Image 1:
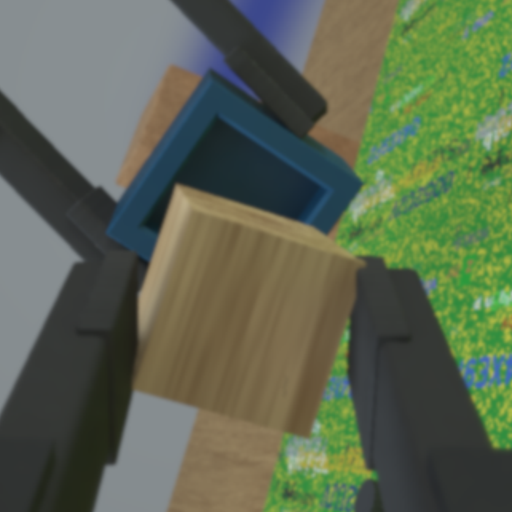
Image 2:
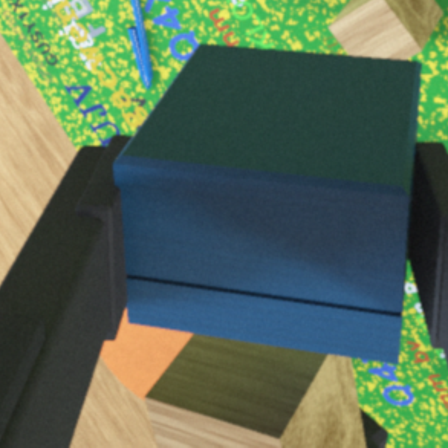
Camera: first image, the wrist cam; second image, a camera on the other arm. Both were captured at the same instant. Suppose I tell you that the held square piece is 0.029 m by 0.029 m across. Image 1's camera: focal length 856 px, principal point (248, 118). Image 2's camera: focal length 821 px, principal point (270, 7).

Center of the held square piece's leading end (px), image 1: (222, 274)
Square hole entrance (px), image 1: (236, 209)
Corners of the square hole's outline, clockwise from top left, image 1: (218, 117), (328, 191), (252, 297), (143, 226)
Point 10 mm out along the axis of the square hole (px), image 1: (238, 220)
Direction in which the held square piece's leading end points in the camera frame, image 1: [-0.14, -0.02, 0.99]
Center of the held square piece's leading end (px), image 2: (247, 359)
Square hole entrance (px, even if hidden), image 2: (285, 257)
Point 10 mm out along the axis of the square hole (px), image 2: (285, 301)
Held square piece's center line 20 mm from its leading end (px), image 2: (264, 438)
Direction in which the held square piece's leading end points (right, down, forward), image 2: [-0.16, -0.93, -0.33]
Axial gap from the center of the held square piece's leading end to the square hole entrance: 25.9 mm
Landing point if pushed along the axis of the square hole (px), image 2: (244, 249)
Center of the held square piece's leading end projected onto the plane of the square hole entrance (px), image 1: (219, 236)
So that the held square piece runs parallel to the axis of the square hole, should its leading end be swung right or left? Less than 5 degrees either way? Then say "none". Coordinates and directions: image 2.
Right
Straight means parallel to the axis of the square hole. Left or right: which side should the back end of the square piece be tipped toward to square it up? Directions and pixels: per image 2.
Left
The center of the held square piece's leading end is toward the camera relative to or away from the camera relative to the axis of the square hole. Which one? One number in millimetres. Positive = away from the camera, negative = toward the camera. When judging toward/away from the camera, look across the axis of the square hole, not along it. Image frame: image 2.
2.2
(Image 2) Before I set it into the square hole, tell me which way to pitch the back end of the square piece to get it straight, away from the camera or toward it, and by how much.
Away from the camera by 2°
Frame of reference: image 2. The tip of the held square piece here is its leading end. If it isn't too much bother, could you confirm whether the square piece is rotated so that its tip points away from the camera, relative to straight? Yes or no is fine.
Yes
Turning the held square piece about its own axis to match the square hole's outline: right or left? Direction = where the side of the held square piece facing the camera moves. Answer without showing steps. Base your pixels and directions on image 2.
Right
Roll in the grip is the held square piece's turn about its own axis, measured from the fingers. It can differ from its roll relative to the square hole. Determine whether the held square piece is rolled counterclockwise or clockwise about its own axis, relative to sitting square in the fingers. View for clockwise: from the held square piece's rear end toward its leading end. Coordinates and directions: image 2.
Clockwise
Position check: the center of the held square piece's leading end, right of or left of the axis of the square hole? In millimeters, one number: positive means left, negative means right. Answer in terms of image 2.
7.3
